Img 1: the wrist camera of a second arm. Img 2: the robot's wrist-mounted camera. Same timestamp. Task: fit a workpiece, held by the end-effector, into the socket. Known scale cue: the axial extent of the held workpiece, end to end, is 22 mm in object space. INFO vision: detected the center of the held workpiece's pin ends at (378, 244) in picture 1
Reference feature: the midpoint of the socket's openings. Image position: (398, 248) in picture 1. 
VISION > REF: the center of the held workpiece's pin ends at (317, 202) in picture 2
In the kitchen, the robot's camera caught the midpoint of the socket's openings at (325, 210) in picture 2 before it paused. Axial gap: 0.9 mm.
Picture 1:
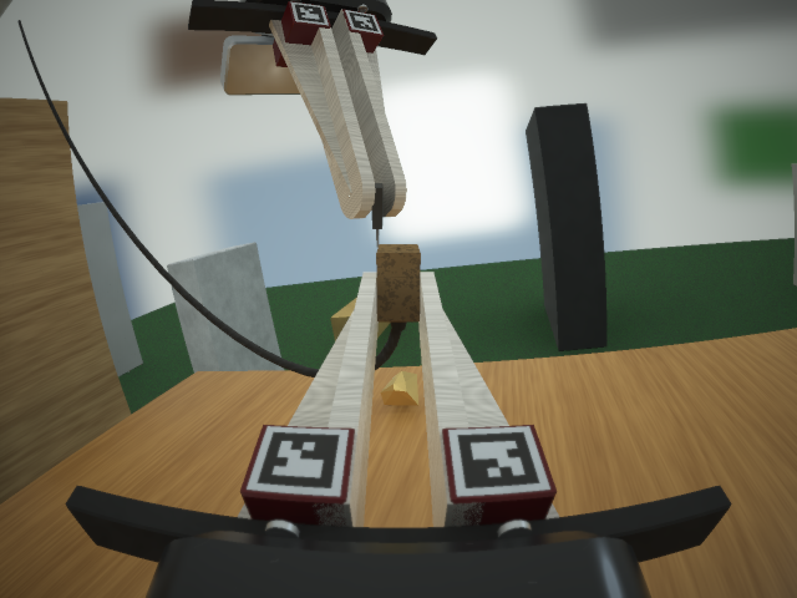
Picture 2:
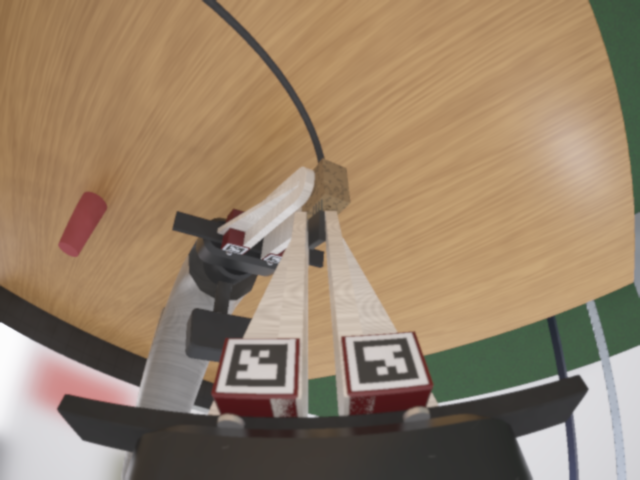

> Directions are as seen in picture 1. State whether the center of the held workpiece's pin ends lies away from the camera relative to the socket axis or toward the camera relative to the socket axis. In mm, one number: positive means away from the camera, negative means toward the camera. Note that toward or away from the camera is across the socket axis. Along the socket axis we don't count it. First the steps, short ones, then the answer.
Picture 1: tip at (378, 244), socket at (398, 248)
Picture 2: tip at (317, 202), socket at (325, 210)
Let g be the gap along the axis, d the offset away from picture 1's camera, and s the offset to the right in picture 1
s ≈ -7.4 mm
In picture 1 it looks 1.5 mm out along the axis: 0.99 g + 0.14 d = 1.5
In picture 2 it looks -4.1 mm out along the axis: 0.81 g - 0.5 d + 0.32 s = -4.1
Solving: g = 0.8 mm, d = 4.8 mm
Answer: 4.8
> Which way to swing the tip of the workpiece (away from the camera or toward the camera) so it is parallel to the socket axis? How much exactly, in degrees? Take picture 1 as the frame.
8 degrees toward
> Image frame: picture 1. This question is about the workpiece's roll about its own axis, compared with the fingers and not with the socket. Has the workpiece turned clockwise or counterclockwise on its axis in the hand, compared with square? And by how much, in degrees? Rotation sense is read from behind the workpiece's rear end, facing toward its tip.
32 degrees clockwise
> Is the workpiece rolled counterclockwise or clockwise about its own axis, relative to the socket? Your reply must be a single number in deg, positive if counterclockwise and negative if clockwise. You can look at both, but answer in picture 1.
0
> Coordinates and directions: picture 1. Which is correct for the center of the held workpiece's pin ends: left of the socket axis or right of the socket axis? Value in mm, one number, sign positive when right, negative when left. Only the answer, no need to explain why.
-7.4
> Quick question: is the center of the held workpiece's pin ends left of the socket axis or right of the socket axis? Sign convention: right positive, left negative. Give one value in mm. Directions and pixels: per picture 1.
-7.4
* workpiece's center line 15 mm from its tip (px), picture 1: (377, 204)
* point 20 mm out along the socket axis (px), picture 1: (398, 192)
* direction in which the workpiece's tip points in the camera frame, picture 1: [-0.01, 0.93, 0.38]
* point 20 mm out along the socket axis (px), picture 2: (327, 245)
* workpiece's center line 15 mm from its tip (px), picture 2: (316, 231)
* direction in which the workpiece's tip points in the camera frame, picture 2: [0.03, -0.91, 0.42]
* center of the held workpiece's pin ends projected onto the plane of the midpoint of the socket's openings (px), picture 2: (317, 201)
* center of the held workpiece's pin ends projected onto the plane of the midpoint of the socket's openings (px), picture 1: (378, 246)
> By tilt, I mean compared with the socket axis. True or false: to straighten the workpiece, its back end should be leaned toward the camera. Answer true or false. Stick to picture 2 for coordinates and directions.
true
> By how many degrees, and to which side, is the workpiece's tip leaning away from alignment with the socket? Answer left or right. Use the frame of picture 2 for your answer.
4 degrees, right
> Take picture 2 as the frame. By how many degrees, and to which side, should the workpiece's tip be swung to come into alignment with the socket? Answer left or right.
4 degrees, left
